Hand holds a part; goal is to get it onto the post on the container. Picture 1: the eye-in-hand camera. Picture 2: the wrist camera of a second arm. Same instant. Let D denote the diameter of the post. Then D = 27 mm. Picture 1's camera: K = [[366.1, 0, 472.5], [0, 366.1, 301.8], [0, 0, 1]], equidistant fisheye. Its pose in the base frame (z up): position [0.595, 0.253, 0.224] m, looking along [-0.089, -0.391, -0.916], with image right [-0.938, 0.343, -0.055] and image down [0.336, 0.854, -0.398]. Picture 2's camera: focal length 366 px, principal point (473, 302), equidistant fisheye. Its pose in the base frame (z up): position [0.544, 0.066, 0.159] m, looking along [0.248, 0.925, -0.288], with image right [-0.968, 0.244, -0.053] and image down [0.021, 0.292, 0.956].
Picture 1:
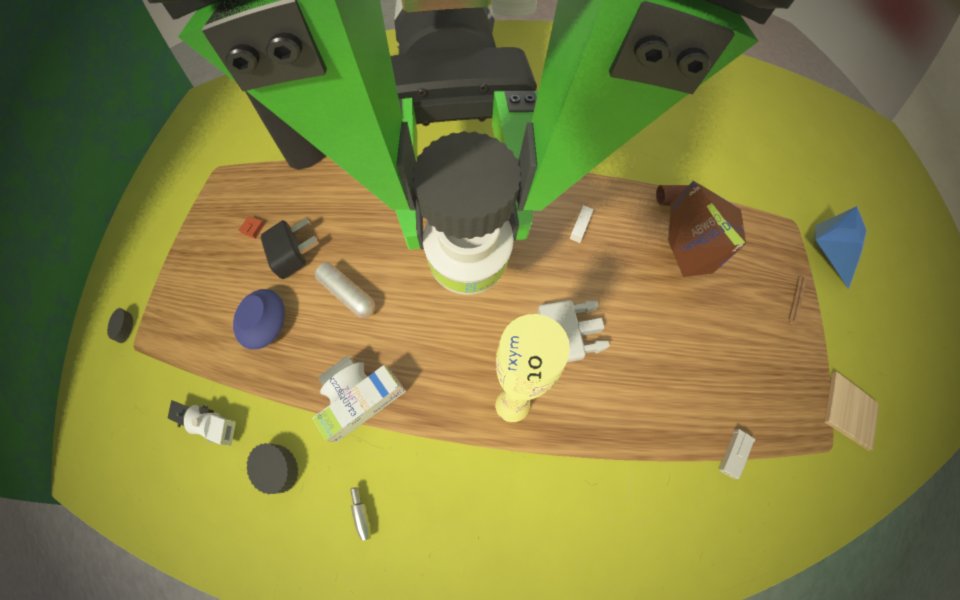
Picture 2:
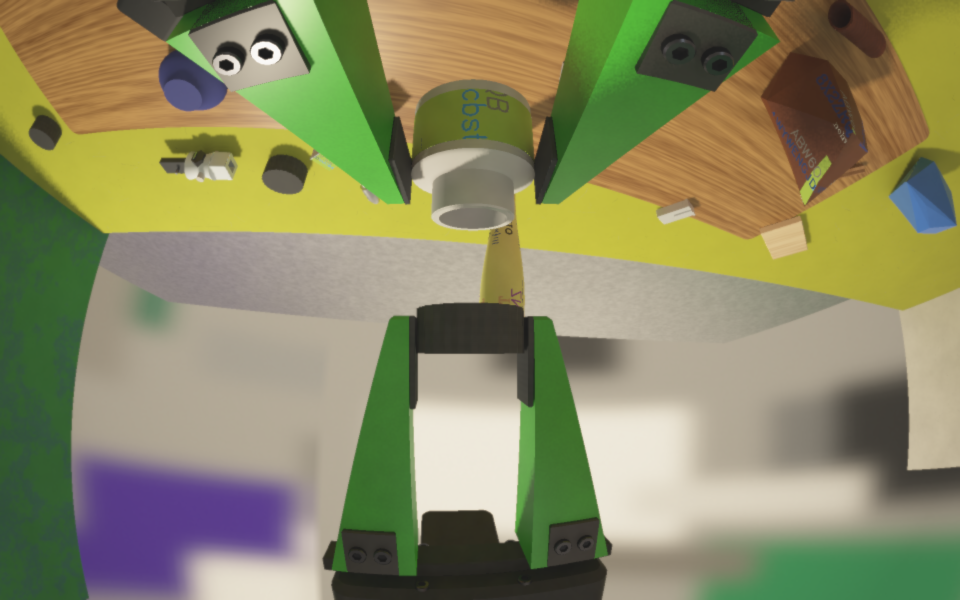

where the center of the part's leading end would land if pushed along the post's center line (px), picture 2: (470, 221)
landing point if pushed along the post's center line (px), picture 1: (466, 228)
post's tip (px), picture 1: (468, 223)
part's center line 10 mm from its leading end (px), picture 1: (466, 178)
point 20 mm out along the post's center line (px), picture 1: (468, 201)
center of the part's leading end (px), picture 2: (470, 309)
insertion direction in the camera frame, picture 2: [0.00, -1.00, 0.09]
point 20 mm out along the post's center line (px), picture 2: (473, 280)
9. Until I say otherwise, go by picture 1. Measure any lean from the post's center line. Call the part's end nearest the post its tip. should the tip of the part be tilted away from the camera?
yes
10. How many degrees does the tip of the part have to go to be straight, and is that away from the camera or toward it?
2.9°, away from the camera
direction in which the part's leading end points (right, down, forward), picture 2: [0.00, -0.99, 0.14]
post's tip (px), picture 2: (473, 219)
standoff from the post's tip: 29.1 mm
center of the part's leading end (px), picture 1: (466, 194)
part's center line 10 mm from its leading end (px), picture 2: (470, 341)
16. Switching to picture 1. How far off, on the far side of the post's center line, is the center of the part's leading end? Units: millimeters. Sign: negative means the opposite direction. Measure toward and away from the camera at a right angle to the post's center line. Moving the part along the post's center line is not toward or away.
-2.1
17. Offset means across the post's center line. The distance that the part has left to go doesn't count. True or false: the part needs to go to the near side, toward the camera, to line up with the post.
False
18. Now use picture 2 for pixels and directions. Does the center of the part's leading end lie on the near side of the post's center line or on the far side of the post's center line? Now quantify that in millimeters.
2.0 mm to the far side
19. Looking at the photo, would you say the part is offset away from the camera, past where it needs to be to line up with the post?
Yes
